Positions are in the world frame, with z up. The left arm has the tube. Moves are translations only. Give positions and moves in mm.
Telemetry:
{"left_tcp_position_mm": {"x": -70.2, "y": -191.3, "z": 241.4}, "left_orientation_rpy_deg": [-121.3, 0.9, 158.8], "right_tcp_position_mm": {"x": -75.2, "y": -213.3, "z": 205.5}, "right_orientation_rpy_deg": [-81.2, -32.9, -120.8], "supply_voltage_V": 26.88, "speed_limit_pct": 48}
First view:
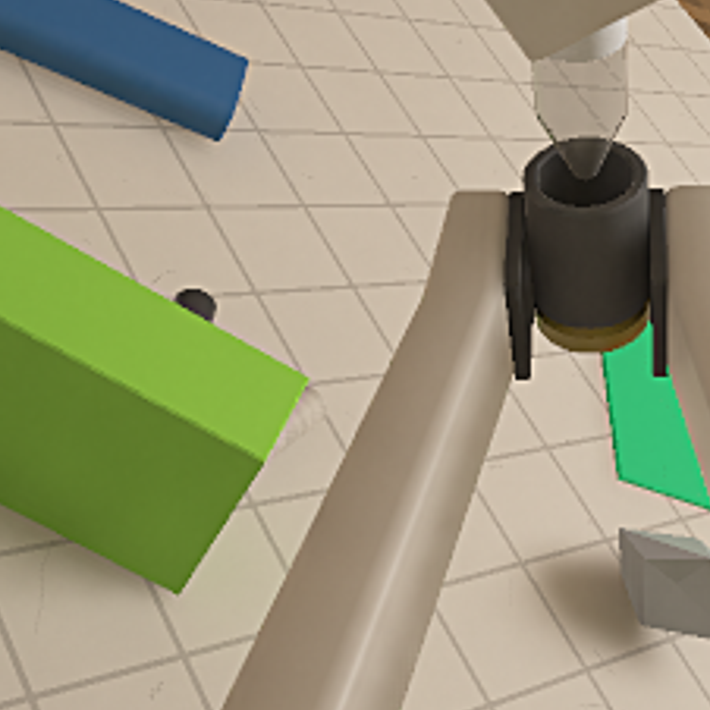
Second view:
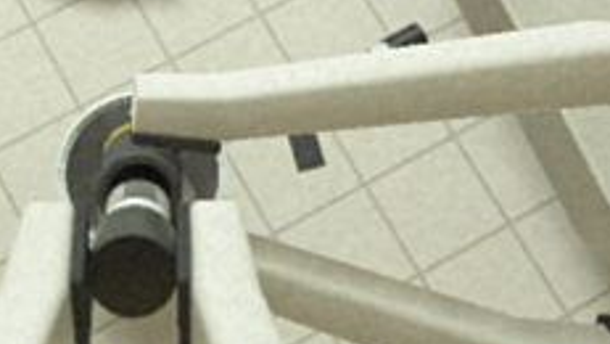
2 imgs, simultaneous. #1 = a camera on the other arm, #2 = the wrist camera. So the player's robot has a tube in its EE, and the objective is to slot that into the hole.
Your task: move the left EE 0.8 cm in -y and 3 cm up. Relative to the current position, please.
{"x": 0.0, "y": -8.0, "z": 30.0}

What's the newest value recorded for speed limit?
48%
